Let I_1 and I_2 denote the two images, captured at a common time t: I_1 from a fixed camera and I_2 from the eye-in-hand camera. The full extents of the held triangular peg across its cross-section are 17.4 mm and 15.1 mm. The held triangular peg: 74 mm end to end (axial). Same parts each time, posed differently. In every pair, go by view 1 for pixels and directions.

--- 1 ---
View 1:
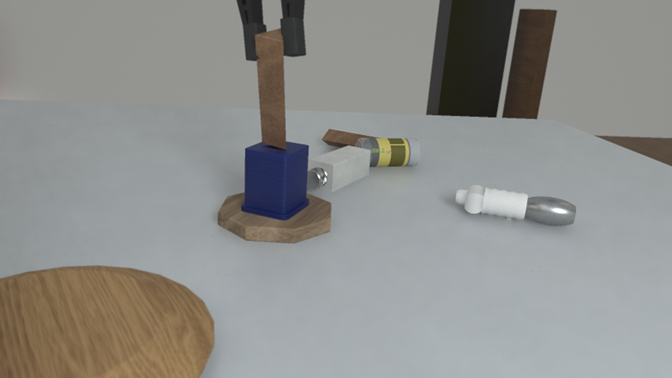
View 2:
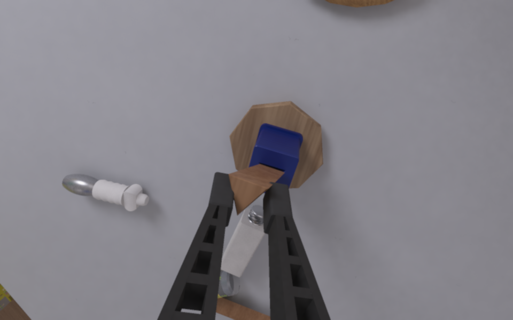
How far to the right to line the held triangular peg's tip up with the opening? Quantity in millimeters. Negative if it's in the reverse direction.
0.0
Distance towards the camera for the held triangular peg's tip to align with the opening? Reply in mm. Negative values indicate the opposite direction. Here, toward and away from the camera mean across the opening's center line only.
0.0
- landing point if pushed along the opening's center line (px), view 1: (277, 146)

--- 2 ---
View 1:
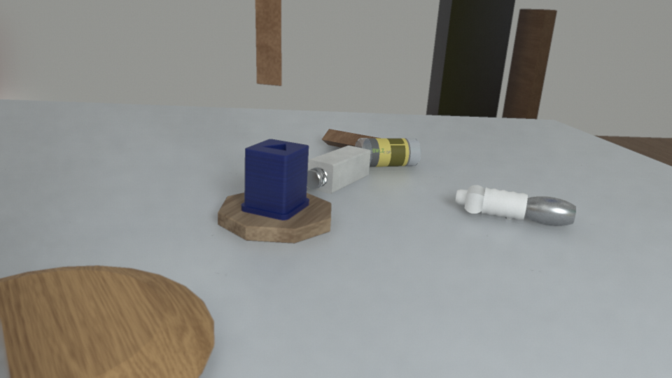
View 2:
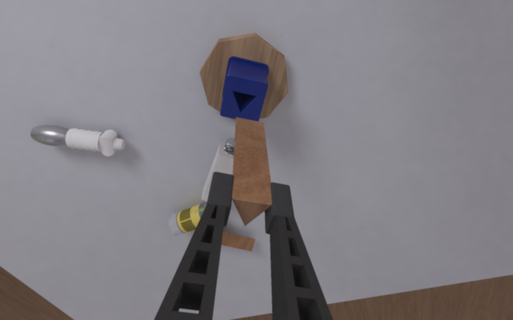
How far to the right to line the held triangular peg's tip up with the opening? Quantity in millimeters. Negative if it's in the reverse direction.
4.1
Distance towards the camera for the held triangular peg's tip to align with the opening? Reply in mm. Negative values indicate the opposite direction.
2.2
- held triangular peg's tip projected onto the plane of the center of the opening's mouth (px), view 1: (271, 145)

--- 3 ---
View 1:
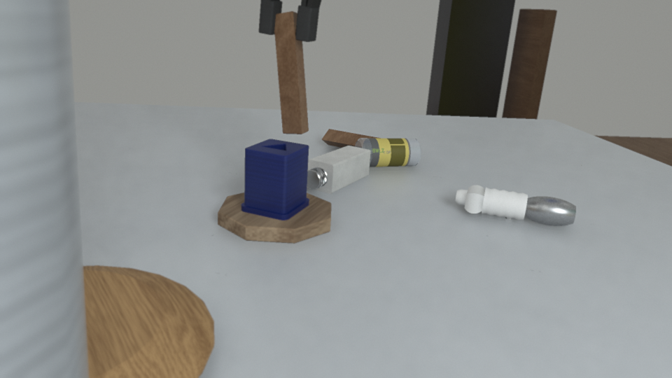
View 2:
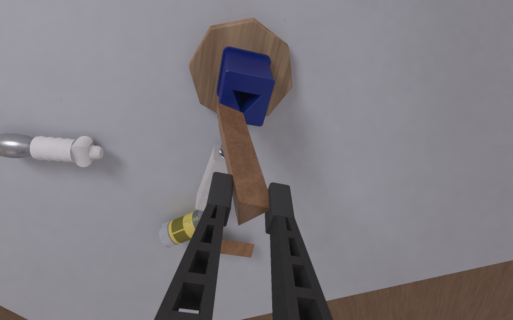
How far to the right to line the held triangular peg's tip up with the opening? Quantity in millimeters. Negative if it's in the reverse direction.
-12.5
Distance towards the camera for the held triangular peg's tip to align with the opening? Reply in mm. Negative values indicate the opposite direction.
0.8
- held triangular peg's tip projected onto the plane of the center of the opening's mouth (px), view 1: (297, 147)

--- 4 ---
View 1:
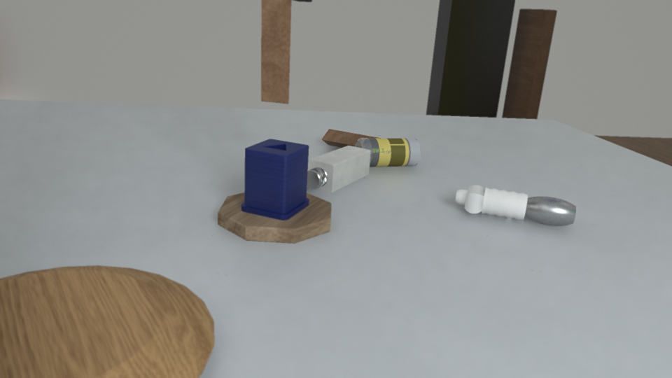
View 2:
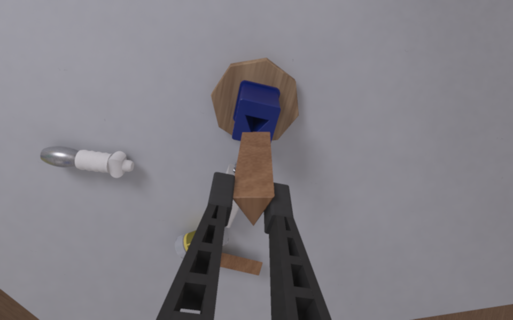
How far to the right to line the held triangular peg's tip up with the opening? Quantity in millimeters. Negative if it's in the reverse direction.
1.4
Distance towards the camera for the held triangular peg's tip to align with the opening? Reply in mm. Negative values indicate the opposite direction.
-2.5
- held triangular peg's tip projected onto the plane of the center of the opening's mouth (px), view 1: (275, 147)

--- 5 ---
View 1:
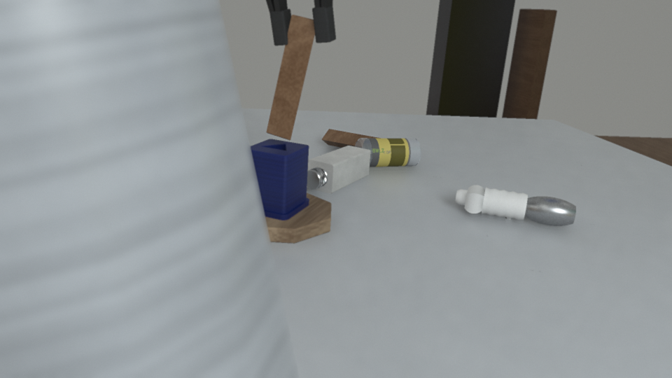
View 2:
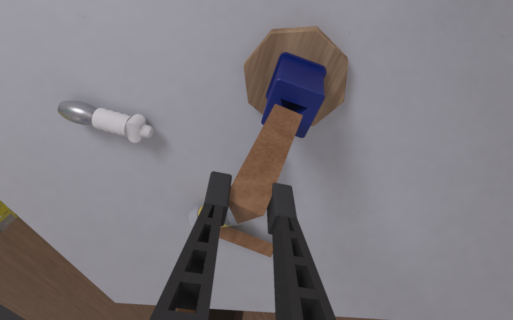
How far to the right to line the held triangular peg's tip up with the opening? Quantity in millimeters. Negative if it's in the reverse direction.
-2.3
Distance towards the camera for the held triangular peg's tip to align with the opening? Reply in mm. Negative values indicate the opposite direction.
-1.0
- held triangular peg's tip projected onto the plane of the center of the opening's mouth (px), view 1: (281, 147)
